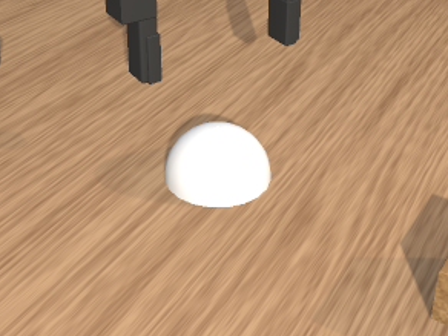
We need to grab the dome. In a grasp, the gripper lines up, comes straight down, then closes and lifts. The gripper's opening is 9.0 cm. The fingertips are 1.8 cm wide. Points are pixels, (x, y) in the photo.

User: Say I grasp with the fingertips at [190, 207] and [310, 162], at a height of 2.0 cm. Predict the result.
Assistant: The fingers miss it, and close on air.
